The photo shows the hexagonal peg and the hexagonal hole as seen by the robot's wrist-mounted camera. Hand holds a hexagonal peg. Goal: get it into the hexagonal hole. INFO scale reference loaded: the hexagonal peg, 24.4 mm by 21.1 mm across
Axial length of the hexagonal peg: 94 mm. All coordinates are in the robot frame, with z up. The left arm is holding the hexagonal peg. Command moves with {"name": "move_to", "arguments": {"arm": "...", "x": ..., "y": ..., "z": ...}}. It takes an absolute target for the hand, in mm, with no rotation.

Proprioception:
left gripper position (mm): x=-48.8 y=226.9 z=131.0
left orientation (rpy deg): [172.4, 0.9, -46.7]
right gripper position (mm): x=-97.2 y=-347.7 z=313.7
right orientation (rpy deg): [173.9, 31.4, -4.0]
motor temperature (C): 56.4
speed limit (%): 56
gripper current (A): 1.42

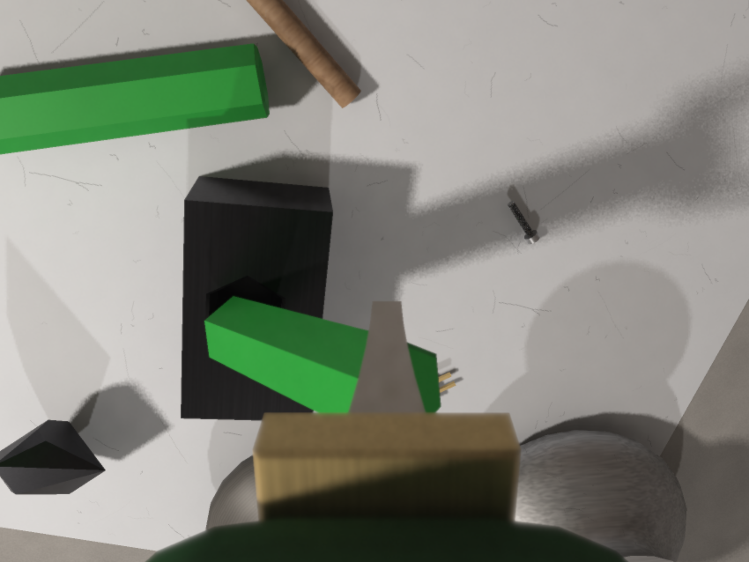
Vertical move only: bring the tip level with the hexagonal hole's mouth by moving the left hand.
{"name": "move_to", "arguments": {"arm": "left", "x": -48.8, "y": 226.9, "z": 124.0}}
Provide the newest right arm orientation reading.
[173.9, 31.4, -4.0]
